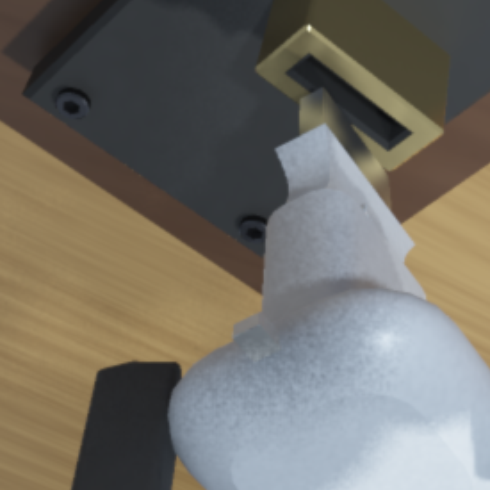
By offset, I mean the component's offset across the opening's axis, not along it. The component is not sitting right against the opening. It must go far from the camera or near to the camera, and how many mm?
Near to the camera, by 1.9 mm.
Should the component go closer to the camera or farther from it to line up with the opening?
Closer
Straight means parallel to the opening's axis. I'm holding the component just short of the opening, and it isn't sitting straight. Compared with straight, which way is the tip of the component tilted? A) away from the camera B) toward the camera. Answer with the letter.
A
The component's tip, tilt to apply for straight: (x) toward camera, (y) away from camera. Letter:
x
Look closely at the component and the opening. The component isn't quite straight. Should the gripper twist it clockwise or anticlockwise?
anticlockwise
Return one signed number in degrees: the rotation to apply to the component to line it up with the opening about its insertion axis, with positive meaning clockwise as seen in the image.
-17
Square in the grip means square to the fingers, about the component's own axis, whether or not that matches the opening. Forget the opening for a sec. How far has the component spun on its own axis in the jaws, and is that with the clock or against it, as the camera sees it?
31 degrees against the clock
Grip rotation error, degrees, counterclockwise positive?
+31°
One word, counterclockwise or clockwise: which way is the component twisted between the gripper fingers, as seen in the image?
counterclockwise
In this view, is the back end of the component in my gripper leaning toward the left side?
No
